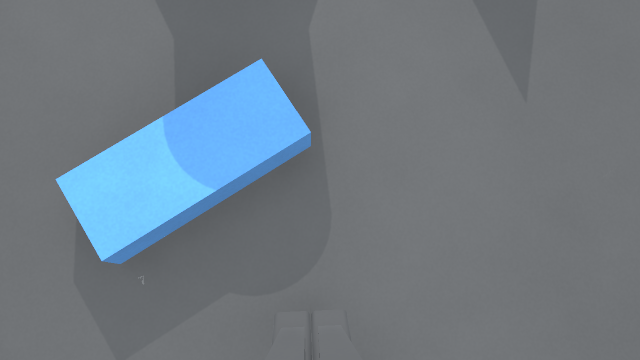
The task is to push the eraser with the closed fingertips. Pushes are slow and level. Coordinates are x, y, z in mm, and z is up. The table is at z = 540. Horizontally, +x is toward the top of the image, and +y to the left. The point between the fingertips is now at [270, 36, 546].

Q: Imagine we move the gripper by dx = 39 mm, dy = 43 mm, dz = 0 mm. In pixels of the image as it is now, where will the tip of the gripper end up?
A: [138, 163]

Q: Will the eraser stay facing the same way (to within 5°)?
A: No.
